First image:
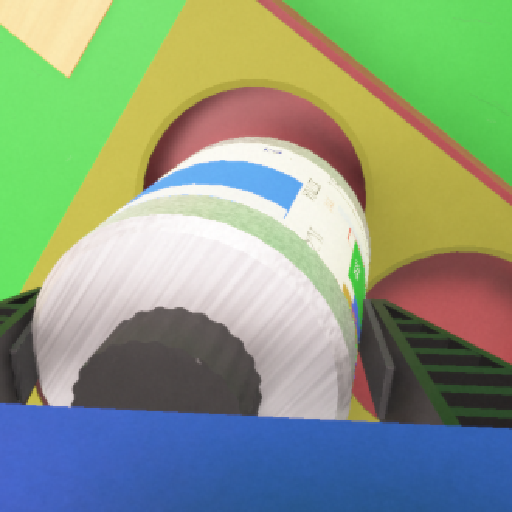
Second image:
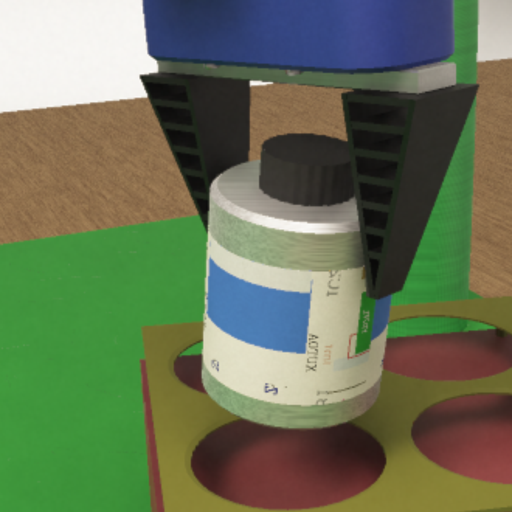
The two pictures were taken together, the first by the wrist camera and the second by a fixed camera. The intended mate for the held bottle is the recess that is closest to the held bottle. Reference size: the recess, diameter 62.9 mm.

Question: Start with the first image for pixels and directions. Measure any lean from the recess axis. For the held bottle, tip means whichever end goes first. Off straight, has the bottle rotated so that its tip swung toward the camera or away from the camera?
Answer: Toward the camera
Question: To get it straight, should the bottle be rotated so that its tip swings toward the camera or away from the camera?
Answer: Away from the camera
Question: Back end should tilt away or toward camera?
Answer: toward
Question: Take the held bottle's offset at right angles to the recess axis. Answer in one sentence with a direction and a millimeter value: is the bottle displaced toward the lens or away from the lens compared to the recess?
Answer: It is displaced 3.8 mm away from the lens.
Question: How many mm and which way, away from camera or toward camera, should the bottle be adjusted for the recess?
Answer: 3.8 mm toward the camera.
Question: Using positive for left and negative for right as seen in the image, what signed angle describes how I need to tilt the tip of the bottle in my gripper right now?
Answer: 7°
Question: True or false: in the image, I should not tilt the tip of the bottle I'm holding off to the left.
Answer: False
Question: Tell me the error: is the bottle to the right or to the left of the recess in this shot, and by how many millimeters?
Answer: To the right, 3.9 millimeters
